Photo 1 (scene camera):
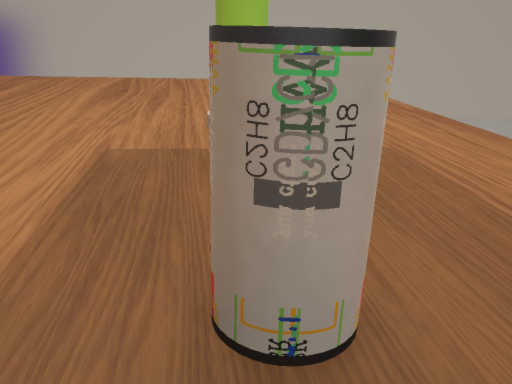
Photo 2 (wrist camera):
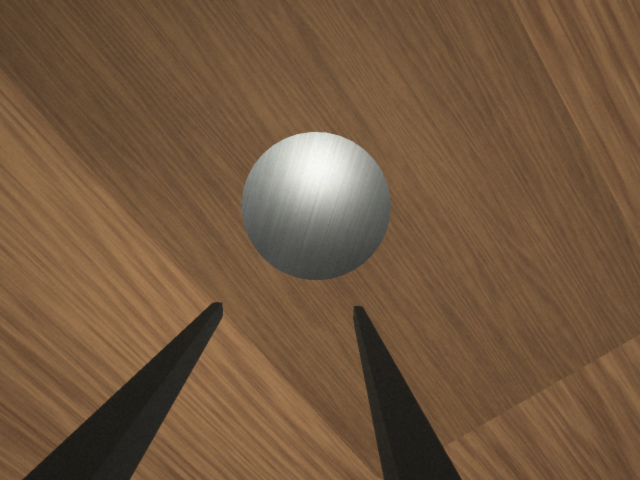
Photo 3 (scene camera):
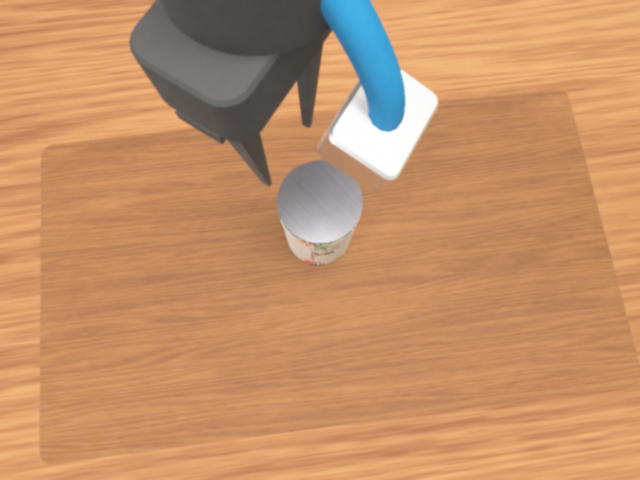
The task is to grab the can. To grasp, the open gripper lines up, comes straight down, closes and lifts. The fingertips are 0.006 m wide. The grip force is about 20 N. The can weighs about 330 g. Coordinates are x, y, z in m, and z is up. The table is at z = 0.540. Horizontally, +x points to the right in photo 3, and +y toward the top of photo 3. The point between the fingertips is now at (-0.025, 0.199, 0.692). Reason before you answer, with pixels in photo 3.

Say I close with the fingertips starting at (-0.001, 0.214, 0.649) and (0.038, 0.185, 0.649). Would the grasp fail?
Open fingertips: (320, 157) and (369, 191)
Their height above the table: 0.109 m
Way in: clear.
The fingers overlap it by 0.013 m from their tips.
They meet a corner or a slope.
That's too steep for friction to hold.
Answer: Yes
